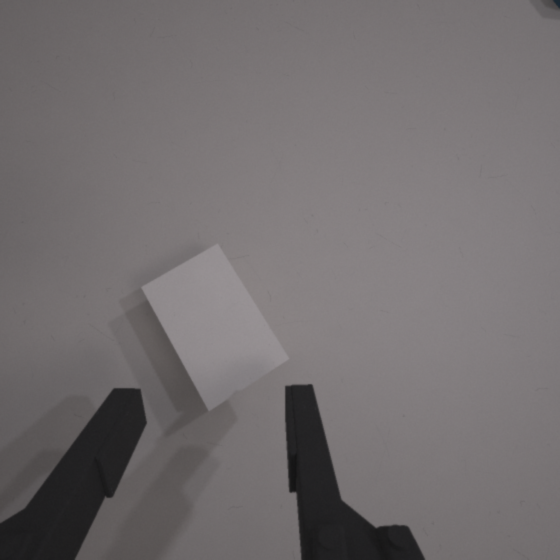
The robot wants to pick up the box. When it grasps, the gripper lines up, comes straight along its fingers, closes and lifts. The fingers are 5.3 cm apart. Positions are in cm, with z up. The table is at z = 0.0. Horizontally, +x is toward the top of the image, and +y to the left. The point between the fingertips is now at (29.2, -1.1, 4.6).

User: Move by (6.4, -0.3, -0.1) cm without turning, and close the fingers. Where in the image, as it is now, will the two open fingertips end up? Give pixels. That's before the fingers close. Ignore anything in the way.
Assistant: (168, 246) and (292, 245)

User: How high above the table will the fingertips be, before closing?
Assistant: 4.4 cm

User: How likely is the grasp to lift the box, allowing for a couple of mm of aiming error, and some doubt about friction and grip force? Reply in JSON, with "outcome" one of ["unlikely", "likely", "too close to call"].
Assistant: {"outcome": "unlikely"}
